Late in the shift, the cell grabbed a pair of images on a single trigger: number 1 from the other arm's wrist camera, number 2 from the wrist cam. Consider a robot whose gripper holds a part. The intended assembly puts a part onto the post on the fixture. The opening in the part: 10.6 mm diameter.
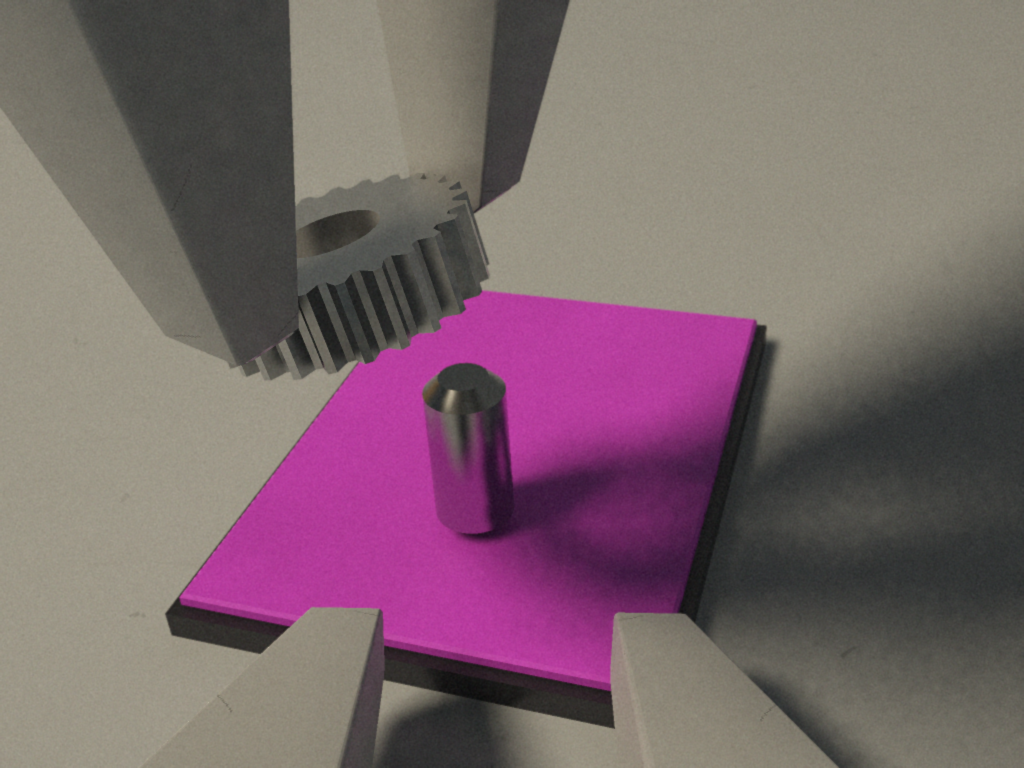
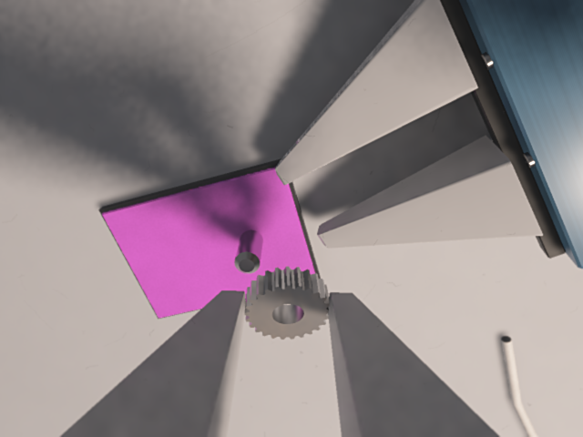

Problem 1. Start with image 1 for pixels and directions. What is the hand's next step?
Swing the part's rear end 12° right and 6° toward the camera, pivoting on its leading end. Shift the part 11 mm right and 12 mm away from the camera. Then guide it straight on.
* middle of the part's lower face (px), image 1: [356, 305]
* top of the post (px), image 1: [462, 376]
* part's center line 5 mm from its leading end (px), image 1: [339, 261]
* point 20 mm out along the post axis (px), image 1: [448, 224]
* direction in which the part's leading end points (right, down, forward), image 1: [0.27, 0.84, 0.47]
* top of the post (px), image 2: [246, 265]
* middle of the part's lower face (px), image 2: [286, 295]
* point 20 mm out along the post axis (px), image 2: [240, 298]
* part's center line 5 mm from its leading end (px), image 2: [287, 306]
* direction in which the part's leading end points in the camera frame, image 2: [-0.05, -0.62, 0.78]
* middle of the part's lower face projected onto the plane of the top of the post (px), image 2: [287, 266]
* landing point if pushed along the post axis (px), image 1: [376, 444]

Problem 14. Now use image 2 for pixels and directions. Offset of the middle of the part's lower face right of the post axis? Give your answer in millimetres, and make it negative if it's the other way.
16
